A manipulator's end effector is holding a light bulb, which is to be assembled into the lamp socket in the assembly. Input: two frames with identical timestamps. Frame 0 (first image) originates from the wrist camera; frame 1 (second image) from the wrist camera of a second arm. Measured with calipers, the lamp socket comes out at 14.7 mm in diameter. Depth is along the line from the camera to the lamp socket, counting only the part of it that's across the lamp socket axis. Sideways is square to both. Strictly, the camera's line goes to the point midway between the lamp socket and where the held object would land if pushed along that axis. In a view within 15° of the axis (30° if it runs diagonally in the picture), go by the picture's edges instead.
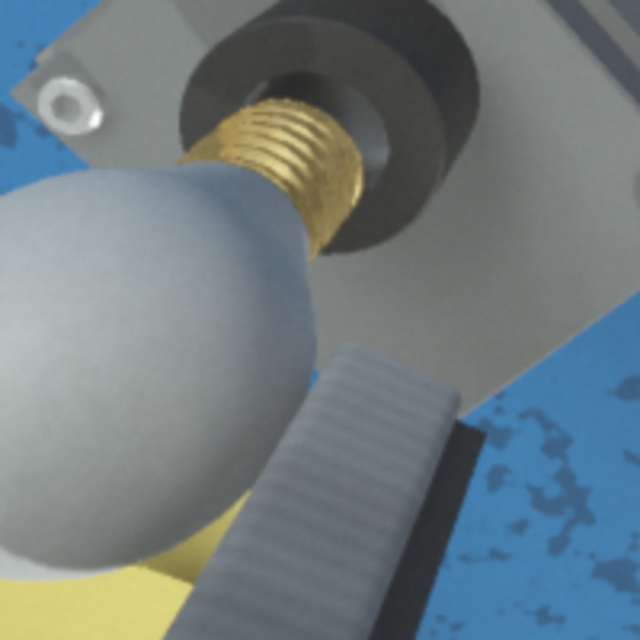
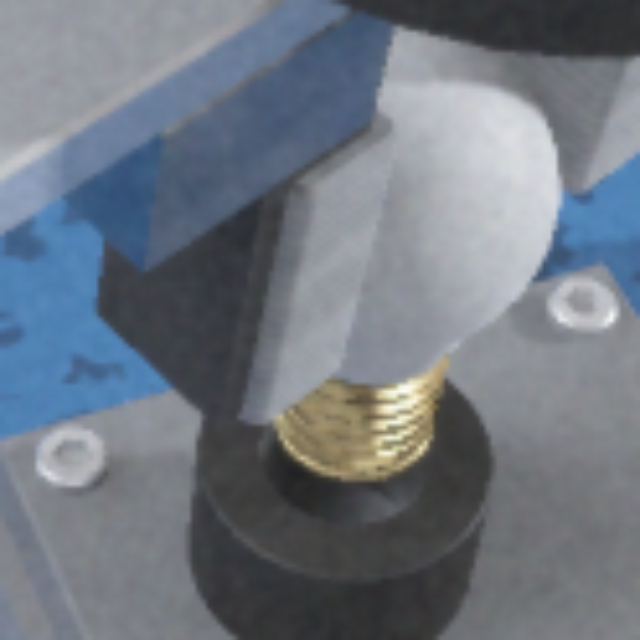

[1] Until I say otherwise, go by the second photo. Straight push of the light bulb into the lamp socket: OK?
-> Yes. It's lined up and straight, so guide it straight in.
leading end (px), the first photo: (291, 164)
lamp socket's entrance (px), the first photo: (312, 142)
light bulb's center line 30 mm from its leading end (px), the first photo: (104, 364)
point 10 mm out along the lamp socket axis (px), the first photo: (268, 188)
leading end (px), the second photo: (352, 419)
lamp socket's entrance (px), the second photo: (346, 453)
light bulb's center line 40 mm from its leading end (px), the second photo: (406, 96)
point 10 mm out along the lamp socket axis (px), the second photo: (358, 383)
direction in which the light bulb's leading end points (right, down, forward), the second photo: [-0.09, 0.62, 0.78]
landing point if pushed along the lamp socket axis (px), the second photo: (346, 453)
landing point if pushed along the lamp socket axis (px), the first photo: (312, 142)
